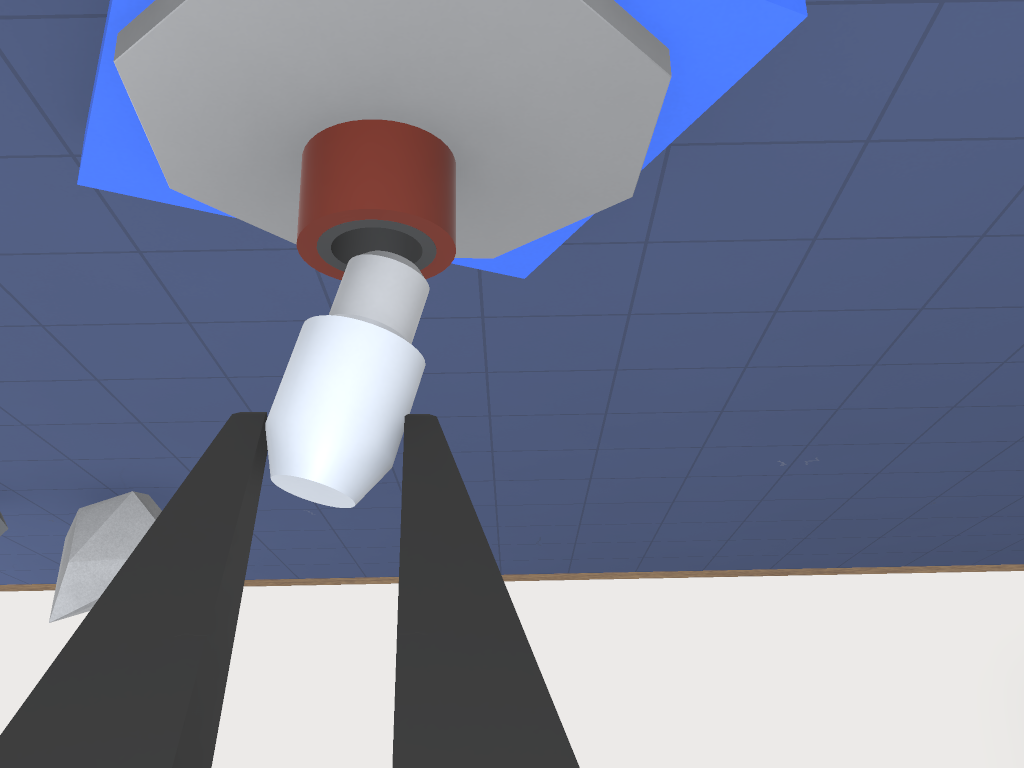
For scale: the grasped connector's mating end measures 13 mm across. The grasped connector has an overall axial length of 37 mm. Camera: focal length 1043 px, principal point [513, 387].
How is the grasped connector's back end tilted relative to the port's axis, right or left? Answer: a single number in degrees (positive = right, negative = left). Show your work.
Tip at [392, 266]
30 mm back along its center line: [329, 445]
If it were straight, that would be at [387, 453]
The difference has a component of 58.8 px left
At about 7.08 px/mm, that's 58.8 / 7.08 = 8.3 mm
Its back end leans asin(8.3 / 30) = 16° that way, so its tip points right
Final answer: -16

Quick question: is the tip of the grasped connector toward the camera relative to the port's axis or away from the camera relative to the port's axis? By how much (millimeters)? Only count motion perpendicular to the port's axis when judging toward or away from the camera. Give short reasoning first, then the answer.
Tip at [392, 266], port at [377, 250]
Gap along the axis ≈ 1.4 mm
Pushed straight in, it lands at [392, 258]
Its miss has a component of 8.0 px away from the camera
Scale that way ≈ 3.14 px/mm
Offset = 8.0 / 3.14 = 2.5 mm
Final answer: 2.5 mm away

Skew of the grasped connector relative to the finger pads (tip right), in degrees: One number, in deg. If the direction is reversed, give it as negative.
+16

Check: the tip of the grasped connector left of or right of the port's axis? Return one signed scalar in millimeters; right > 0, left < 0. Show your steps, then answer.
Tip at [392, 266], port at [377, 250]
Gap along the axis ≈ 1.4 mm
Pushed straight in, it lands at [392, 258]
Its miss has a component of 15.9 px right
Scale that way ≈ 6.61 px/mm
Offset = 15.9 / 6.61 = 2.4 mm
Final answer: +2.4

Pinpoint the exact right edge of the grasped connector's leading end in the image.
[420, 275]

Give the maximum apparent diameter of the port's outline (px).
91

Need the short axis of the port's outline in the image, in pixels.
44

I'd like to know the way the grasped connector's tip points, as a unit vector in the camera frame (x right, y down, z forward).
[0.26, -0.89, 0.37]

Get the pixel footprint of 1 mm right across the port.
6.7

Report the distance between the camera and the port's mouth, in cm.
16.0 cm
